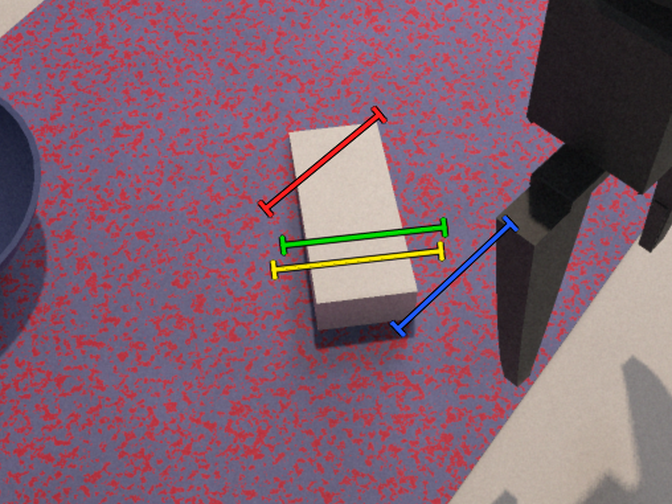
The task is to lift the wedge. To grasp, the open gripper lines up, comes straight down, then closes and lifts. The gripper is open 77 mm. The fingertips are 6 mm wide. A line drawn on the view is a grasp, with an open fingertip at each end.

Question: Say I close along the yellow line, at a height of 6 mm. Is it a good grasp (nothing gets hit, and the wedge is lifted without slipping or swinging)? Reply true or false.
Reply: true
